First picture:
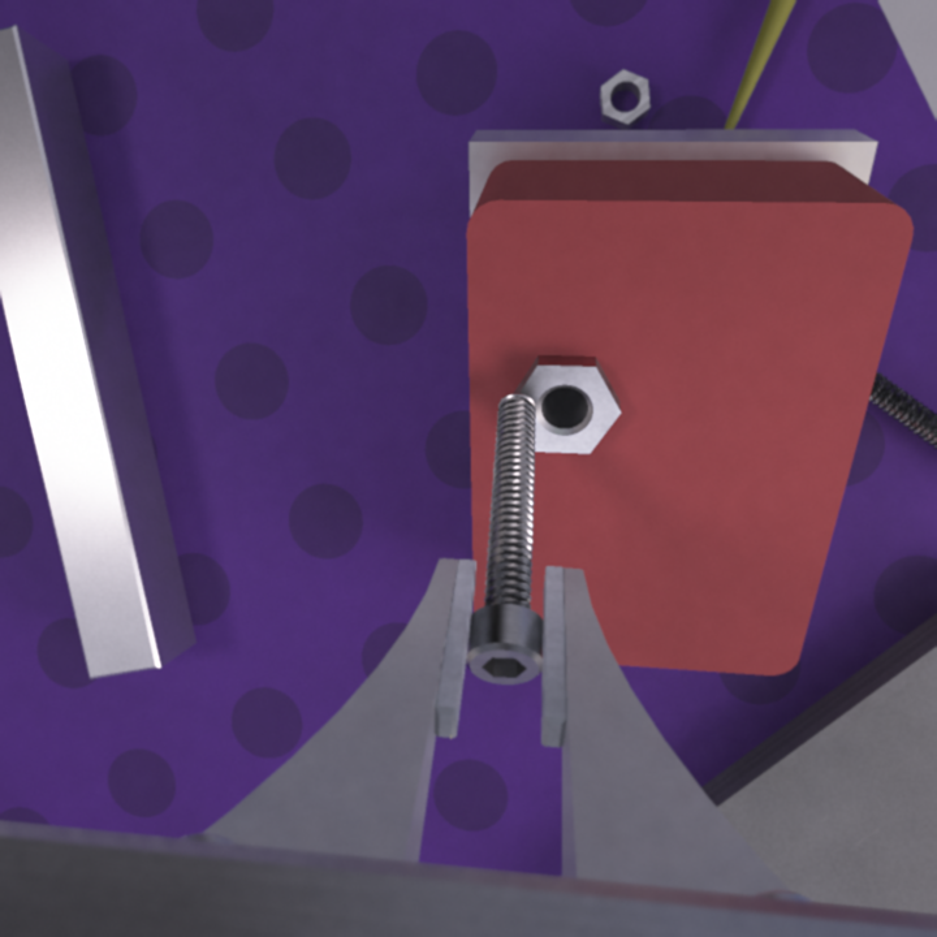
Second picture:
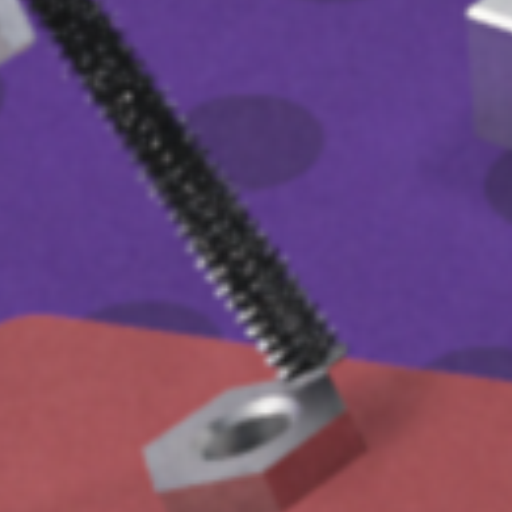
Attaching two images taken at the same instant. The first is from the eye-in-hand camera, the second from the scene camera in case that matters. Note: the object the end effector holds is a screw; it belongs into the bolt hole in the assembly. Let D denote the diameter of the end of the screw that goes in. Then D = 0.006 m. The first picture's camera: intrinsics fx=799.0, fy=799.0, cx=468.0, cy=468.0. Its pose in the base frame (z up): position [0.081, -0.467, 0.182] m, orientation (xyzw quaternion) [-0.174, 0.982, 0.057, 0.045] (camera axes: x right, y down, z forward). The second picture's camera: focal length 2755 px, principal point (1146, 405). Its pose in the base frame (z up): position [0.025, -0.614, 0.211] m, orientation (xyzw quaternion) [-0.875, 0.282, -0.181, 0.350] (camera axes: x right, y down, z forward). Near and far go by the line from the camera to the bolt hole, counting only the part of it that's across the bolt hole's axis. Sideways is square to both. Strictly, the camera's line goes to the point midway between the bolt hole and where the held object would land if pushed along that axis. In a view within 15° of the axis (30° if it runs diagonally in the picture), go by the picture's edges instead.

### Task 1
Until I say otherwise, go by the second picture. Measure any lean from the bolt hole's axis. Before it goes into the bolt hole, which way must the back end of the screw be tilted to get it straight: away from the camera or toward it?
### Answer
The back end must be tilted 13° toward the camera.
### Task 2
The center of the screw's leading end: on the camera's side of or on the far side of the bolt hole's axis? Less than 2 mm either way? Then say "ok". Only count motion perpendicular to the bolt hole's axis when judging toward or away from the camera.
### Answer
Far side
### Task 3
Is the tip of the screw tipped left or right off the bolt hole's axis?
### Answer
Right
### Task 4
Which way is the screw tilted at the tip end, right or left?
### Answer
Right
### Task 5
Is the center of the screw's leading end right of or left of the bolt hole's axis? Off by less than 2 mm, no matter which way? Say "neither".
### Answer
Right
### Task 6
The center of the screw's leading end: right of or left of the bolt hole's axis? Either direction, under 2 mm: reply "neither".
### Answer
Right
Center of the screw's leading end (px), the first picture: (517, 406)
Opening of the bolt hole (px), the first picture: (564, 410)
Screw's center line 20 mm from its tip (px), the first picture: (512, 505)
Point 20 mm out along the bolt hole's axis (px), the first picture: (563, 478)
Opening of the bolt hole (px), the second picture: (244, 429)
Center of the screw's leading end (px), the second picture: (317, 370)
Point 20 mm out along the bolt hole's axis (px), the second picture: (132, 200)
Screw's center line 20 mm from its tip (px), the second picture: (166, 152)
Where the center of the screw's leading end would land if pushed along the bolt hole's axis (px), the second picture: (322, 380)
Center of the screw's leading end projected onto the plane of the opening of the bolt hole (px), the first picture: (517, 403)
